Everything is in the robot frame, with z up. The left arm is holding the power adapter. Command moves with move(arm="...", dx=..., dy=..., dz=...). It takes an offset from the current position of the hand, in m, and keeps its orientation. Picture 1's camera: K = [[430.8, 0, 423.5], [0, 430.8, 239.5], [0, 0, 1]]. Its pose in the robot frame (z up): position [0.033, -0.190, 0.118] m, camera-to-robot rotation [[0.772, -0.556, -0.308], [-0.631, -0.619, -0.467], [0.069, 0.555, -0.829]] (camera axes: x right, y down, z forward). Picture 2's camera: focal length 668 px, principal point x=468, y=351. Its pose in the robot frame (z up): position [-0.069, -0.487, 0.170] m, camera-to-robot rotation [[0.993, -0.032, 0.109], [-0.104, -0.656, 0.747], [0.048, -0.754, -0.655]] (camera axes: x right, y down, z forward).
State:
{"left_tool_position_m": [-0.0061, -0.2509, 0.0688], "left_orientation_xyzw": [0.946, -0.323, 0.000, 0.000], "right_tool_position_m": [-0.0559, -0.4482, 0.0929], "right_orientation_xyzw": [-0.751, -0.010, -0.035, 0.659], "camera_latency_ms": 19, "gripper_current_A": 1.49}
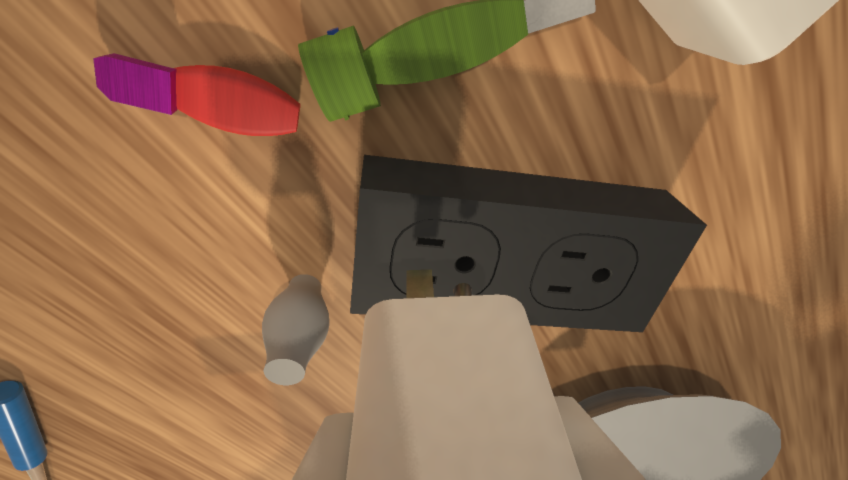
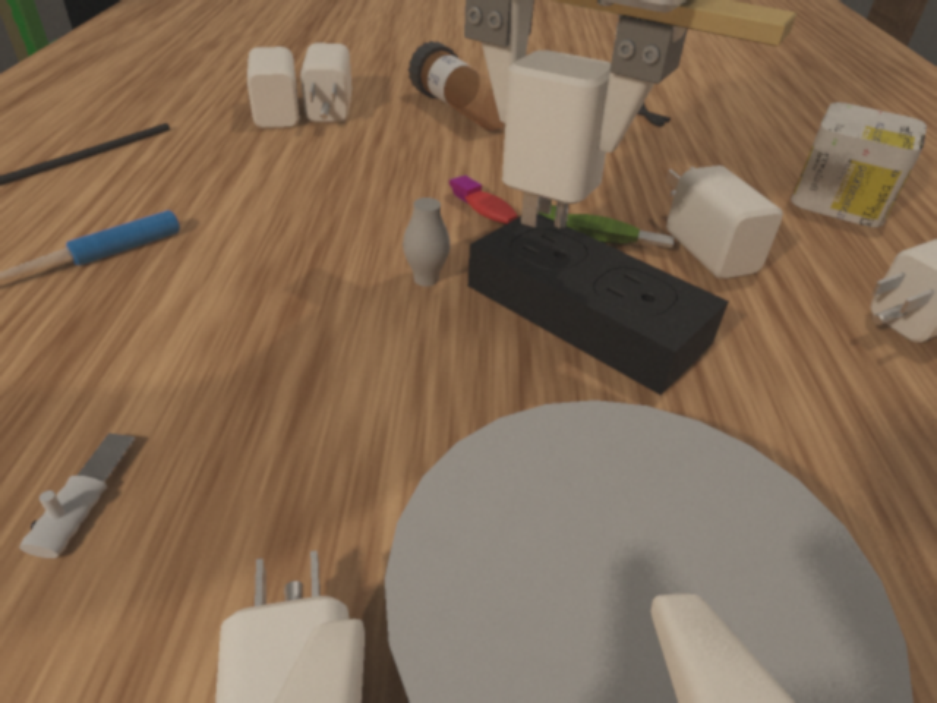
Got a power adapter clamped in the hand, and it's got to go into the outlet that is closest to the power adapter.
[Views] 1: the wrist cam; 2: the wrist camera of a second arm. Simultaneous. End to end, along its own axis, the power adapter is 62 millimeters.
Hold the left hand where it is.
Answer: move(arm="left", dx=0.0000, dy=0.0000, dz=0.0000)
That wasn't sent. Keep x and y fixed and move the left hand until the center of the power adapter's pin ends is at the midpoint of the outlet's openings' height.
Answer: move(arm="left", dx=0.0000, dy=0.0000, dz=-0.0115)
